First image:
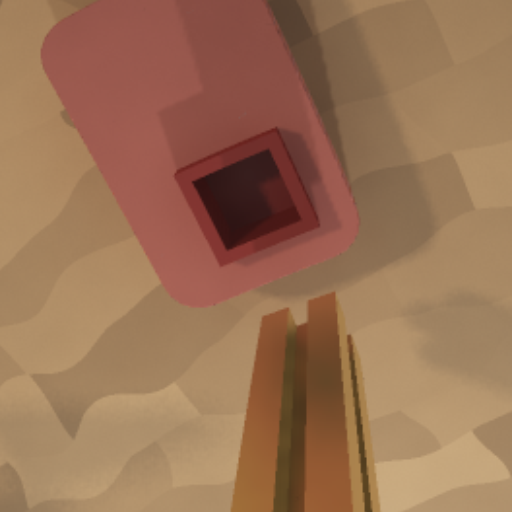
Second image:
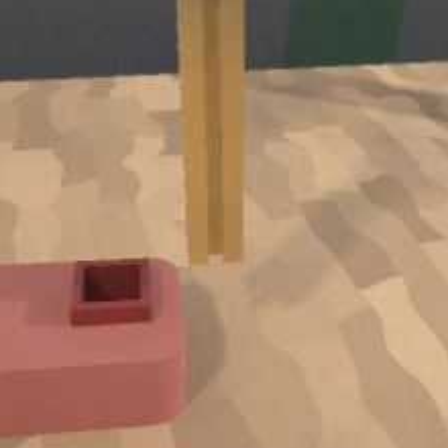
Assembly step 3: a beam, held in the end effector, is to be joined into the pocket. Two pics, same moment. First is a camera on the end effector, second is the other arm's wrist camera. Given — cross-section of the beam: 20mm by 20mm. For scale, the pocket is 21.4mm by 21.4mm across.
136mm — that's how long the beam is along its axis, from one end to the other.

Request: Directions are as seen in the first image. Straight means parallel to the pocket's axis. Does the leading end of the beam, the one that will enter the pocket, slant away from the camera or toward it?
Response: away
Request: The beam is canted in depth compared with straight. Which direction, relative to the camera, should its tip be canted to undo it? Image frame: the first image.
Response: Toward the camera
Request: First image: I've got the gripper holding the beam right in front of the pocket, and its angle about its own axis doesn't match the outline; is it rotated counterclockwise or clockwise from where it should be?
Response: It's rotated 2° clockwise from where it should be.
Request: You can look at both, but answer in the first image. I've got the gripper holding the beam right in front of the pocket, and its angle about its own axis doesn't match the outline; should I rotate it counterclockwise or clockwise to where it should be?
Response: Rotate it 2° counterclockwise.
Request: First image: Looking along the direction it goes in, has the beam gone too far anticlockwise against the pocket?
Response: No
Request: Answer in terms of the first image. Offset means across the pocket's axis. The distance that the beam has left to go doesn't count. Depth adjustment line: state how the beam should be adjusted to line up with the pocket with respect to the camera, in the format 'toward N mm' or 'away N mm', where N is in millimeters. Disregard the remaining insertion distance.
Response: toward 33.8 mm
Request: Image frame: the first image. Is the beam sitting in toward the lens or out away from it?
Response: out
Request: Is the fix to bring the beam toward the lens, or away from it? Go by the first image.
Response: Toward the lens, 33.8 mm.
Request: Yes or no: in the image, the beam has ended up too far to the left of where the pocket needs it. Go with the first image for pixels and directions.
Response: No
